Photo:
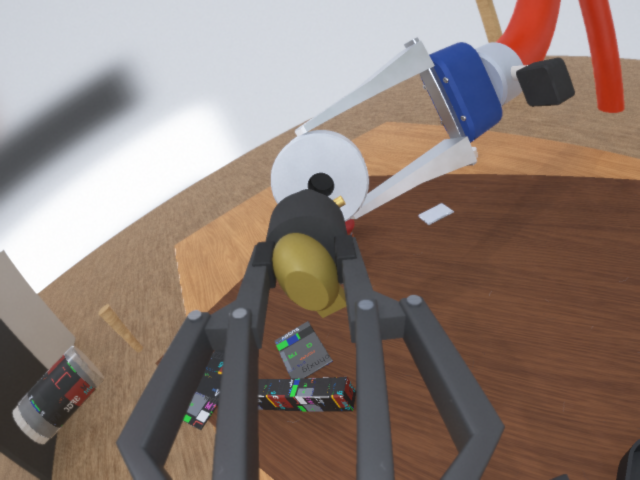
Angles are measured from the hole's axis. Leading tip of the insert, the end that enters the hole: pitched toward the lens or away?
Toward the lens

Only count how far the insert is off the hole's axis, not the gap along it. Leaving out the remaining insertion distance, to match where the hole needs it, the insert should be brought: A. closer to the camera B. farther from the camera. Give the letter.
A

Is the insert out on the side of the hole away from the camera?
Yes

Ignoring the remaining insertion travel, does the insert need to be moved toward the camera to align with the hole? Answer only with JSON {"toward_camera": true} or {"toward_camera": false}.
{"toward_camera": true}

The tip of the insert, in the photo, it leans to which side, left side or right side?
left

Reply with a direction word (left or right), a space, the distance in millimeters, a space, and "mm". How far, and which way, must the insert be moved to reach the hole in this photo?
right 5 mm

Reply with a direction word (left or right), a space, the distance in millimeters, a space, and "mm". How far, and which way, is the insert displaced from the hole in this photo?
left 5 mm
